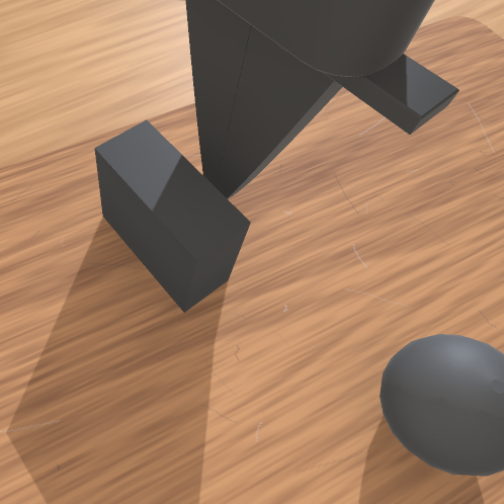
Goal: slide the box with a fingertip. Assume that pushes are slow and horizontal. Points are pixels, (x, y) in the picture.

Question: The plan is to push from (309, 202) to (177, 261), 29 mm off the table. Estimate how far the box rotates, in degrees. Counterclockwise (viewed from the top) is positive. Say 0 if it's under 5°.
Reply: -42

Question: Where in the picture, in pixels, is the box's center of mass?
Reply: (165, 218)

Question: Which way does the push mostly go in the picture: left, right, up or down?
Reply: left
